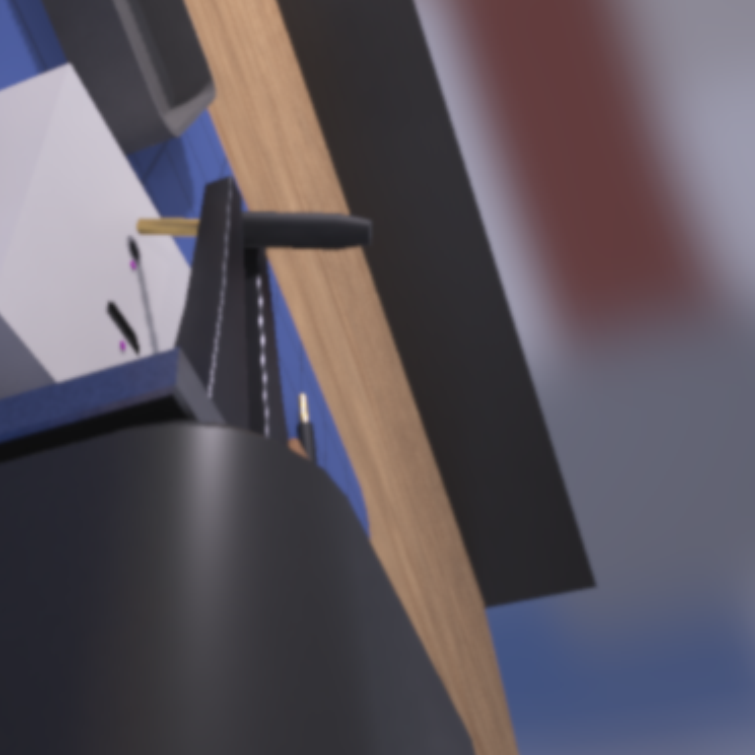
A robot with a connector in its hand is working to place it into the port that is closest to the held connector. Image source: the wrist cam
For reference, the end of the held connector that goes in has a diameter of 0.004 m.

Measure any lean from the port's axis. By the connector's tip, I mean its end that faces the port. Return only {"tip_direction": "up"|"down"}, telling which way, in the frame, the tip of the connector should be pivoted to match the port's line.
{"tip_direction": "down"}
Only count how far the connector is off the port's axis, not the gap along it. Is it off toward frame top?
Yes
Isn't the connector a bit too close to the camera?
No
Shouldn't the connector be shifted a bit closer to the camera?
Yes
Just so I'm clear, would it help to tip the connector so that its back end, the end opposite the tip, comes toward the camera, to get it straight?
No
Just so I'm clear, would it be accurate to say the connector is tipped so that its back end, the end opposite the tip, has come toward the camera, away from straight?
Yes
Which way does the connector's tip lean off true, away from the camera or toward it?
Away
